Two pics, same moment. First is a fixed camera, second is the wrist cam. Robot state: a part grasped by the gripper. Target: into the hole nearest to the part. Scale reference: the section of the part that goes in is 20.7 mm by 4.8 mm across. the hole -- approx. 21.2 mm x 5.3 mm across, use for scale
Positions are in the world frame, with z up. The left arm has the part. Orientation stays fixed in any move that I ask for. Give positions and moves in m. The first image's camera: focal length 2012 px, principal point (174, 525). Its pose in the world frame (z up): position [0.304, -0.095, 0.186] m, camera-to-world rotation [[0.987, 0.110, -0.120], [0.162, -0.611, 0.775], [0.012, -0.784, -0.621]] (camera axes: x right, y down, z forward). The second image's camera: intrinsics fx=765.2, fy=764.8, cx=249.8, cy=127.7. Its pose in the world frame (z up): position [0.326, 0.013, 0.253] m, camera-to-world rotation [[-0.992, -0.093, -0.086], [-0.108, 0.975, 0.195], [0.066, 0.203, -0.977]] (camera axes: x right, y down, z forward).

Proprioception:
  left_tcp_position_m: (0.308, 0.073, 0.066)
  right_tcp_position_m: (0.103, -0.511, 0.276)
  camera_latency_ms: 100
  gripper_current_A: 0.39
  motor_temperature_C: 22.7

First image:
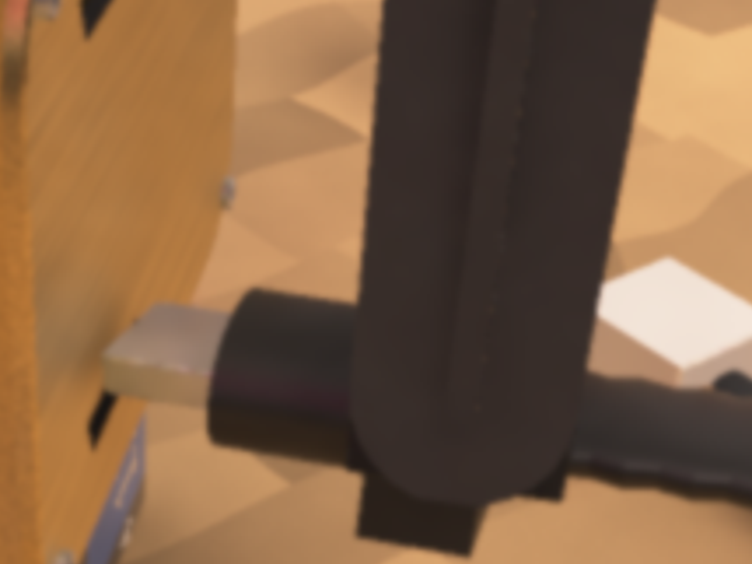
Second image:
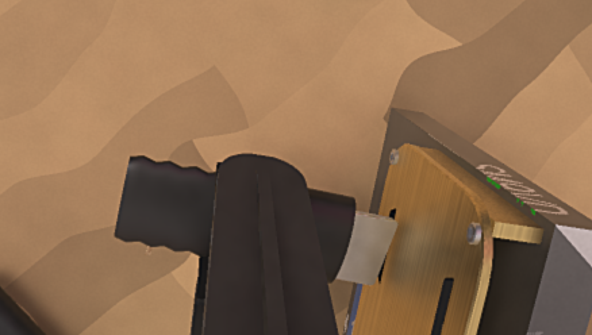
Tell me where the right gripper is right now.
(0.103, -0.511, 0.276)
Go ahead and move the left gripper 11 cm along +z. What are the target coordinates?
(0.308, 0.073, 0.176)
